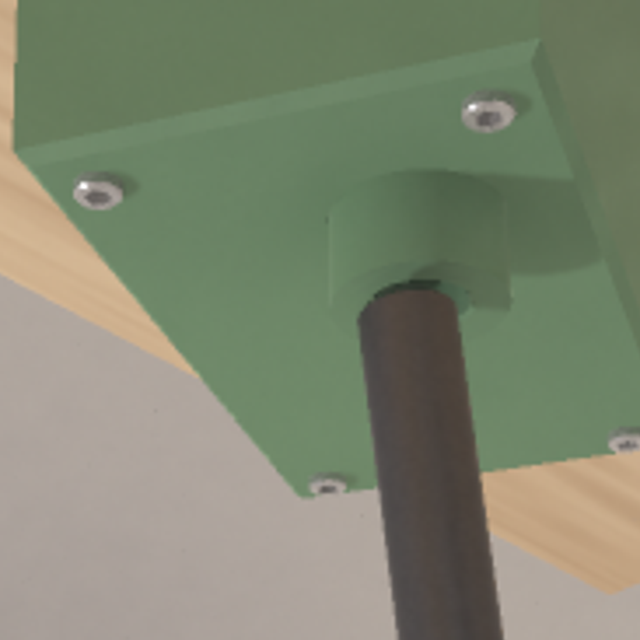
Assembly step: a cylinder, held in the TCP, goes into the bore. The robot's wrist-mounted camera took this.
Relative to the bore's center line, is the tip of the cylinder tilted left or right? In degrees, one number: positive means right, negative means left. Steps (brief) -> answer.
Tip at [404, 299]
20 mm back along its center line: [434, 520]
If it were straight, that would be at [410, 521]
The difference has a component of 24.3 px right
At about 12.35 px/mm, that's 24.3 / 12.35 = 2.0 mm
Its tail end leans asin(2.0 / 20) = 6° that way, so its tip points left
Final answer: -6

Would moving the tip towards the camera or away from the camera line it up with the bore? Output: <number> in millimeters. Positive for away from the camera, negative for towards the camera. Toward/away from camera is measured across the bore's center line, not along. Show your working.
Tip at [404, 299], bore at [420, 307]
Gap along the axis ≈ 2.1 mm
Pushed straight in, it lands at [404, 277]
Its miss has a component of 30.1 px towards the camera
Scale that way ≈ 5.83 px/mm
Offset = 30.1 / 5.83 = 5.2 mm
Final answer: 5.2

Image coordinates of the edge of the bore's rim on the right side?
[470, 304]

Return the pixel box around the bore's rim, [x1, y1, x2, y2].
[370, 281, 470, 331]

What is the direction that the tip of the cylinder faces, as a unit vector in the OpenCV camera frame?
[-0.10, -0.96, 0.27]
